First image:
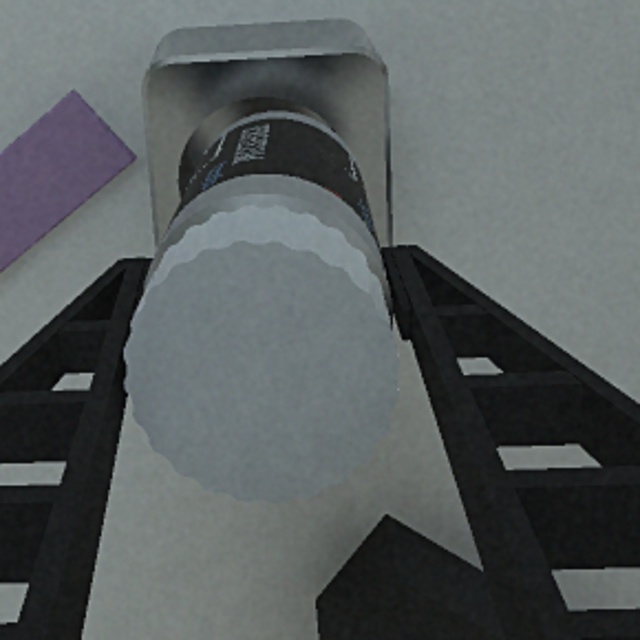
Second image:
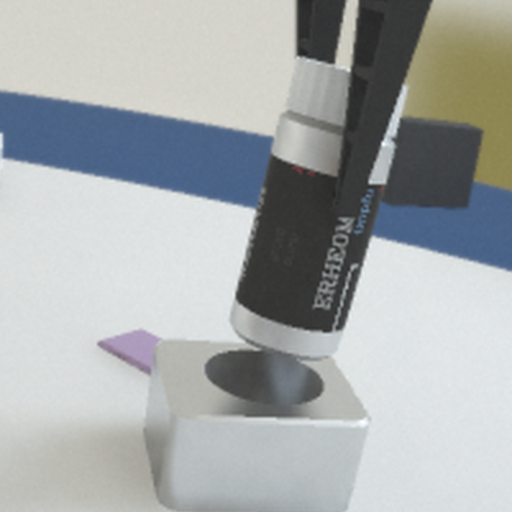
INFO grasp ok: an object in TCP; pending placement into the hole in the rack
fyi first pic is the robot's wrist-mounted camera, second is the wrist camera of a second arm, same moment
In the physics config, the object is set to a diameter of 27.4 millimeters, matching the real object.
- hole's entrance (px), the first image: (263, 180)
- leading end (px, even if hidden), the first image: (278, 191)
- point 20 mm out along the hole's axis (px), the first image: (266, 225)
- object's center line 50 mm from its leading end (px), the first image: (266, 307)
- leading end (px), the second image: (281, 340)
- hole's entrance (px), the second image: (264, 376)
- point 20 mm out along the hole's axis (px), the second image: (277, 301)
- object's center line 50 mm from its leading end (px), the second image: (335, 140)
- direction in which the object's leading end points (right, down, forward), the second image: [-0.19, 0.90, 0.39]
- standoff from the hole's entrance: 10.9 mm
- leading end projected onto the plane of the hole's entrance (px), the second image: (274, 380)
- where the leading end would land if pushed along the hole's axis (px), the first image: (276, 168)
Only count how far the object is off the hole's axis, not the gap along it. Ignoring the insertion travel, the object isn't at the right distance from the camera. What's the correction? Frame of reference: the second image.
Move it farther from the camera.
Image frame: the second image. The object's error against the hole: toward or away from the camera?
Toward
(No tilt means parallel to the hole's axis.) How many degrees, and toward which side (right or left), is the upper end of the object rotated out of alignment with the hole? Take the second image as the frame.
5° to the right
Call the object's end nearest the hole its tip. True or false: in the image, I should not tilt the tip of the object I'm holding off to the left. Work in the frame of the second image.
True
